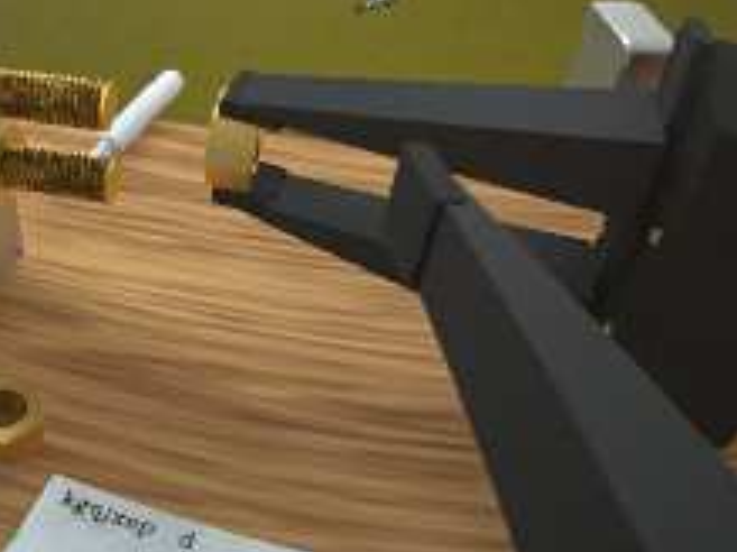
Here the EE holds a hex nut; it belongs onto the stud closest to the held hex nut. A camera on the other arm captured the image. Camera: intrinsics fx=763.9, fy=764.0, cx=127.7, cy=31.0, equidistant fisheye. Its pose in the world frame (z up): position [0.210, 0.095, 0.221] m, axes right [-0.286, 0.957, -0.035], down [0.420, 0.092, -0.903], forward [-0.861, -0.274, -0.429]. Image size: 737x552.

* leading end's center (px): (214,137)
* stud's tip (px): (110,107)
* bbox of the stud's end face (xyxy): [102, 83, 117, 130]
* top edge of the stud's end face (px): (113,83)
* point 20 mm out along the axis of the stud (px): (174,115)
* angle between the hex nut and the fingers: 8 degrees
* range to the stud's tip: 23.1 cm
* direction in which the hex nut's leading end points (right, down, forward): [-0.95, -0.15, 0.27]
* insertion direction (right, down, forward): [-0.96, -0.09, 0.27]
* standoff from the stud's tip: 31.5 mm
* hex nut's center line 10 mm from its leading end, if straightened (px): (247,140)
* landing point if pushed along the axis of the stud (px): (114,124)
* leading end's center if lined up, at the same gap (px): (212,119)
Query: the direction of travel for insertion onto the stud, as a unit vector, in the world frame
[0.00, -1.00, 0.00]
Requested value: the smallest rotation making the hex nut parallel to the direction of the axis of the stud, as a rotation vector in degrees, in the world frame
[3, 0, 1]
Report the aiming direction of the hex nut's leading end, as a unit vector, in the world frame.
[-0.02, -1.00, 0.05]
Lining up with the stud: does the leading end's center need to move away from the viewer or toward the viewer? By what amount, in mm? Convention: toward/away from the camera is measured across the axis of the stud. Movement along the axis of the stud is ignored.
Hard to tell from this view: probably between 16.0 mm toward and 1.0 mm toward. A closer look or another angle would help.
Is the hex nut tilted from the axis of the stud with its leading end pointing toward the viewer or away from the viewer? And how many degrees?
toward, 1 degree
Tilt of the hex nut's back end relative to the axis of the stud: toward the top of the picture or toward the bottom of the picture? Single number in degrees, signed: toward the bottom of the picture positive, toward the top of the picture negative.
3
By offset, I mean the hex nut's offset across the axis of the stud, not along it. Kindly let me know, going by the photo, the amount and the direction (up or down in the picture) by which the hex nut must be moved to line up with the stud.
Up, 5.0 mm
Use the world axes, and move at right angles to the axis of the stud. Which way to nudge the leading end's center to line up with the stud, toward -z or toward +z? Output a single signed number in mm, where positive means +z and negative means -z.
7.9
